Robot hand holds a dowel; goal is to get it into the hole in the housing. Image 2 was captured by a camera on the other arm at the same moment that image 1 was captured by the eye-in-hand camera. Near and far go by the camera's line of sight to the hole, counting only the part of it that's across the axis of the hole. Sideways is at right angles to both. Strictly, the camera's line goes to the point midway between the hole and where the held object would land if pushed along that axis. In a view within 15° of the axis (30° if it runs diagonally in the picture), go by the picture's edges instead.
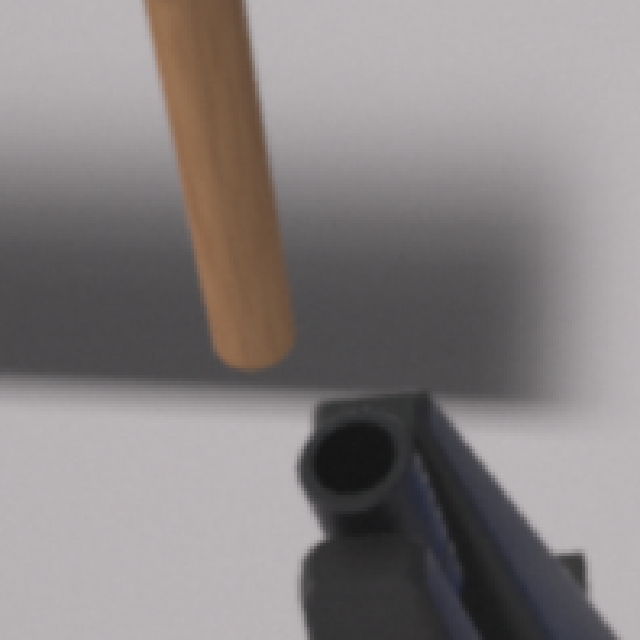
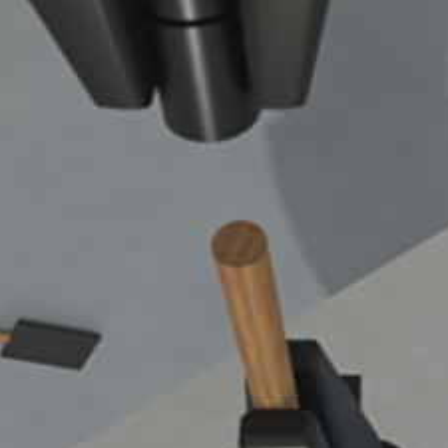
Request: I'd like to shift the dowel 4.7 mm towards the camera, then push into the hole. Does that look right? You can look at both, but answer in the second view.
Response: No. That move goes the wrong way. Tilt the dowel's back end 9 degrees towards the camera, pivoting on its tip. Move the dowel 4.7 mm away from the camera. Then push it straight in.
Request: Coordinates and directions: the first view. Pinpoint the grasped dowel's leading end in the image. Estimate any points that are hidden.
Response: (254, 336)
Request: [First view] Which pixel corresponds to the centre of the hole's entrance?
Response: (354, 457)
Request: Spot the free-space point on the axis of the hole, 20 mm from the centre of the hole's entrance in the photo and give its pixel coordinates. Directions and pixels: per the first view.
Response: (296, 321)
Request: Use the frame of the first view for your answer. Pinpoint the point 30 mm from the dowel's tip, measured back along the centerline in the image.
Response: (208, 78)
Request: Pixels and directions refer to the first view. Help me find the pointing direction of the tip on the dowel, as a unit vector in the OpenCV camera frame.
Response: [0.00, 0.68, 0.74]
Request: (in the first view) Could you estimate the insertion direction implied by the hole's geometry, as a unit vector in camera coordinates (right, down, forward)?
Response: [0.17, 0.67, 0.72]
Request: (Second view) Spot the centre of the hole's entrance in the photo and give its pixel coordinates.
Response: (212, 112)
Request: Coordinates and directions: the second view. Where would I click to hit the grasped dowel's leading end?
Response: (239, 243)
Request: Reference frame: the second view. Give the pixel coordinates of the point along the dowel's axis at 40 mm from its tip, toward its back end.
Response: (271, 383)
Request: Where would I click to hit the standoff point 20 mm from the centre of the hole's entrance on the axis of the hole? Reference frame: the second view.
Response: (233, 233)
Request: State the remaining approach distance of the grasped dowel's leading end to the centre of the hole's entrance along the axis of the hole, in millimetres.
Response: 16.8 mm
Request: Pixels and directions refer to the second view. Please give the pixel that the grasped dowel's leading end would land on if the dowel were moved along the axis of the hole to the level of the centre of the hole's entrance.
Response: (222, 140)
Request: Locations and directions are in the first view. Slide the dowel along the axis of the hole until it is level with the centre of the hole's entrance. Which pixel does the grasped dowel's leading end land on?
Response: (306, 448)
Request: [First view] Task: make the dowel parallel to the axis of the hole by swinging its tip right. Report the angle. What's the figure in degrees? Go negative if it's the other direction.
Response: 9
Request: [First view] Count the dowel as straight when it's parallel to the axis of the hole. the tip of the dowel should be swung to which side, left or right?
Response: right
